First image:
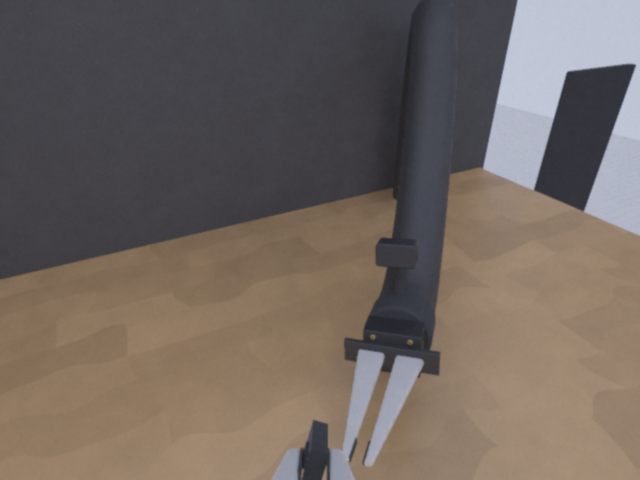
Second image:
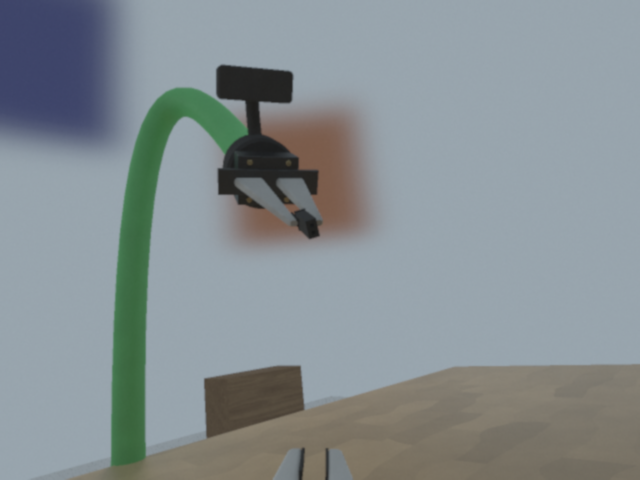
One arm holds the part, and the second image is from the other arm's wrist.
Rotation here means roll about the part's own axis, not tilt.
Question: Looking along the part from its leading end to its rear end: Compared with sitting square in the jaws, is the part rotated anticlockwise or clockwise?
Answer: anticlockwise
